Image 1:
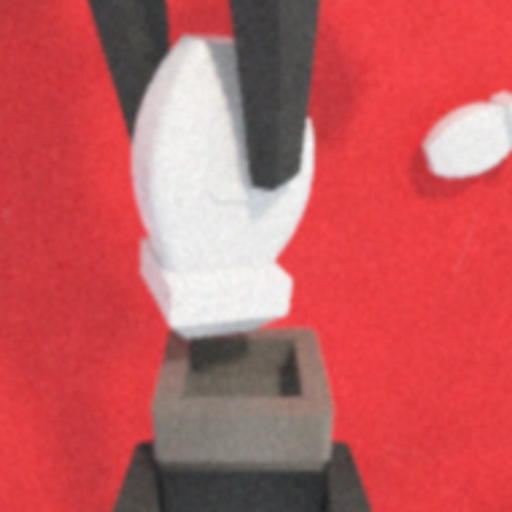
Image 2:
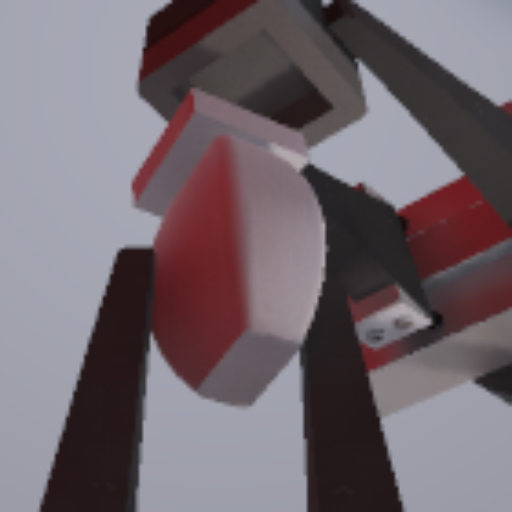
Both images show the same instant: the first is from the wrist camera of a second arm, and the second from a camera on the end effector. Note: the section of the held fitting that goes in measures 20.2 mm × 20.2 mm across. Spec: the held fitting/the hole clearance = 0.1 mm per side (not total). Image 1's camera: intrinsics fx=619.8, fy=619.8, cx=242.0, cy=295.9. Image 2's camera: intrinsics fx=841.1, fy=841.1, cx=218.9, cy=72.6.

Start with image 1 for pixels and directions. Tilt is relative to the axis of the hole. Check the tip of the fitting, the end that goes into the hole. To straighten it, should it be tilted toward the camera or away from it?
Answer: Toward the camera

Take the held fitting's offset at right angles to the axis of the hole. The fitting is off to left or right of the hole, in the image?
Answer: Left

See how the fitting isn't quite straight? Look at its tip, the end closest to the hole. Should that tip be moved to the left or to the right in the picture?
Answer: Right

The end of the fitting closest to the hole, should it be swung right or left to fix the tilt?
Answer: It should be swung right.

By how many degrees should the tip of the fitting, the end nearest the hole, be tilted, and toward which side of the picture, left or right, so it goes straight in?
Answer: 6° to the right

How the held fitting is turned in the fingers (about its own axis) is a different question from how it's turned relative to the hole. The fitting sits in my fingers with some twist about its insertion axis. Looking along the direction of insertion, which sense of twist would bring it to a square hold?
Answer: Counterclockwise

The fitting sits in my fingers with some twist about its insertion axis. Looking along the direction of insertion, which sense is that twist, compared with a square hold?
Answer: Clockwise

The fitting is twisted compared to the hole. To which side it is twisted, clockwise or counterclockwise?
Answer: Counterclockwise

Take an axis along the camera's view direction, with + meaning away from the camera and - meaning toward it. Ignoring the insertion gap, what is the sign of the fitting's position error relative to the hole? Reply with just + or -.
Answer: +
